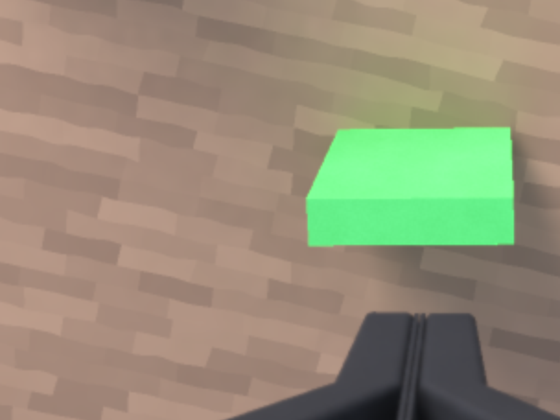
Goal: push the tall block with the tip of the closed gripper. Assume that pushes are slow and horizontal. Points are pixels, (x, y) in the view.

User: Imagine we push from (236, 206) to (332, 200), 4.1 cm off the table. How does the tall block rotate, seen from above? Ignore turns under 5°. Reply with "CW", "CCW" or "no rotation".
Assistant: no rotation
